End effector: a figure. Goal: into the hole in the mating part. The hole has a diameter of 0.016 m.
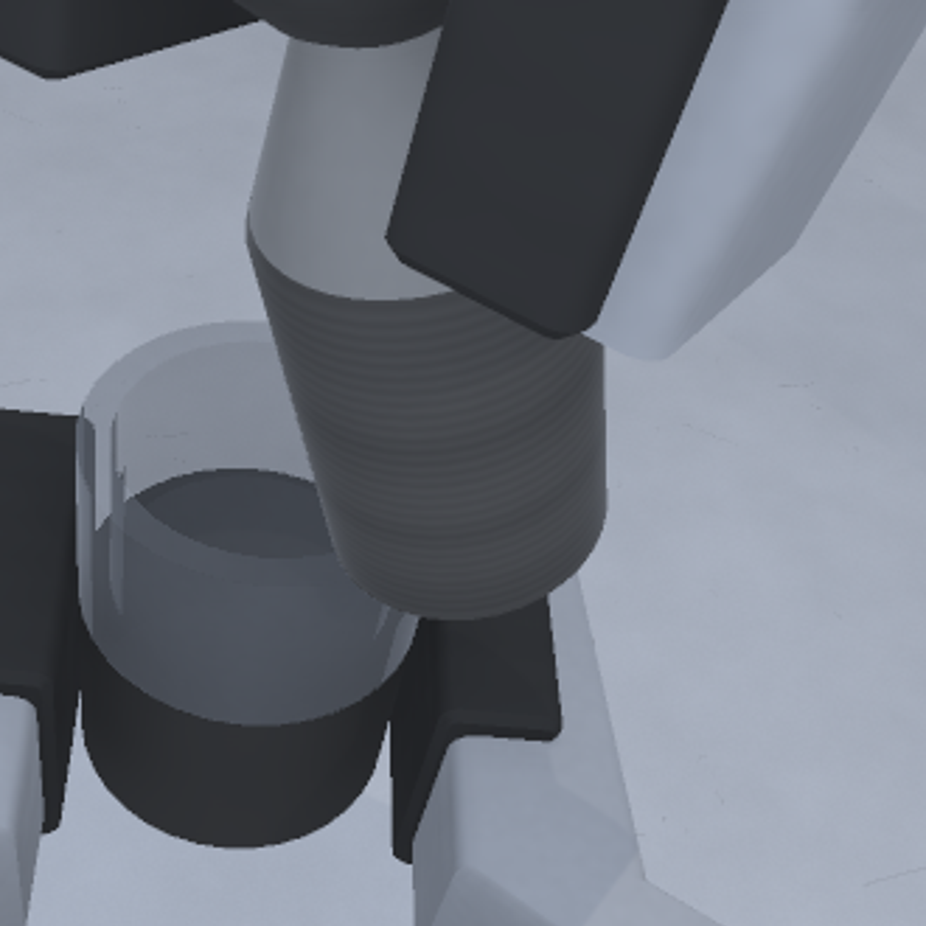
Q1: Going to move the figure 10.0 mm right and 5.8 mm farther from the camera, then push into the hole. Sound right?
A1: No. That move goes the wrong way. Swing the figure's tail end 16.9° right and 7.8° farther from the camera, pivoting on its leading end. Shift the figure 10.0 mm left and 5.8 mm farther from the camera. Then guide it straight in.
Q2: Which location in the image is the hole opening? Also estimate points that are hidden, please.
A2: (268,442)
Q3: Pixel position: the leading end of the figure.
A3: (466,514)
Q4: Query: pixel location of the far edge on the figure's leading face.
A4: (476,421)
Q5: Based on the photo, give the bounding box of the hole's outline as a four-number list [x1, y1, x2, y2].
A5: [110, 341, 423, 558]
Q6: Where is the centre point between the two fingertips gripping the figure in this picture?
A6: (347,110)
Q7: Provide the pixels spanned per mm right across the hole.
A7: 19.6
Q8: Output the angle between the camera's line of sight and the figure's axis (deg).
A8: 39.8
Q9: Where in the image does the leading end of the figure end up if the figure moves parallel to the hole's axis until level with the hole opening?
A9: (451,563)
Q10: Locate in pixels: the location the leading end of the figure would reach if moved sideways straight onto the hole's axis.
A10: (275,391)
